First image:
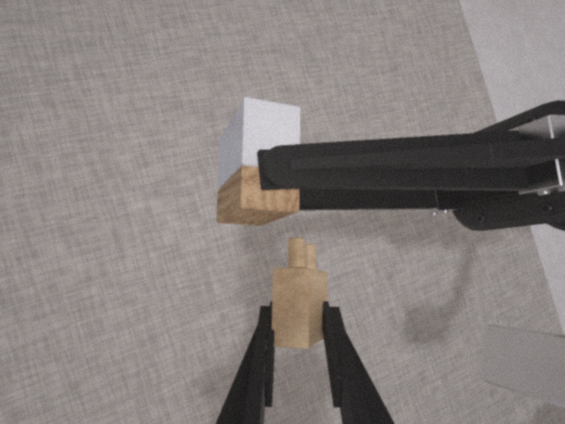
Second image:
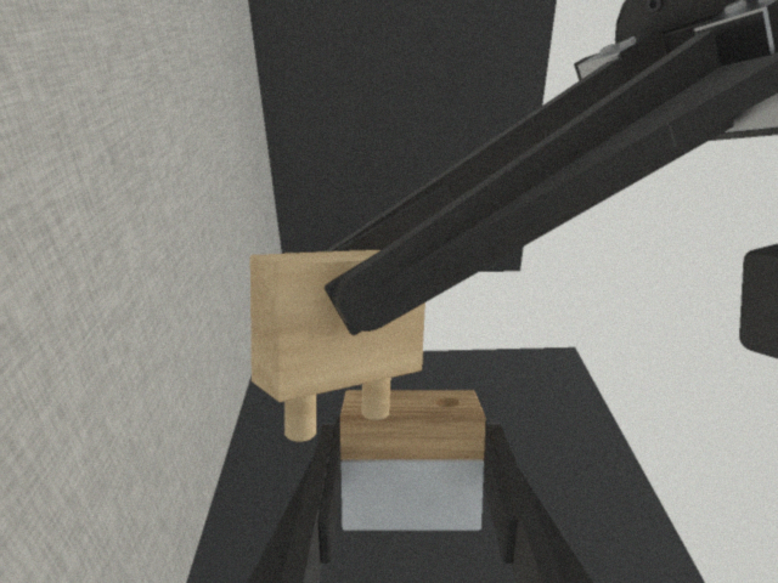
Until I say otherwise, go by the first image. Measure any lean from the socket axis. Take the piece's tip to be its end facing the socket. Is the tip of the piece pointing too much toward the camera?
No

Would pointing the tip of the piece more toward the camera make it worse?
No

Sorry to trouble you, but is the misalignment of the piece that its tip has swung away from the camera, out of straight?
Yes

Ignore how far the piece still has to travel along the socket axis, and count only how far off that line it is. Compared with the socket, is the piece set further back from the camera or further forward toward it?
Further back

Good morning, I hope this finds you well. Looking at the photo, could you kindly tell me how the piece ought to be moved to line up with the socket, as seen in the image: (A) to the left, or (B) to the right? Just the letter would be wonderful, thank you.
A
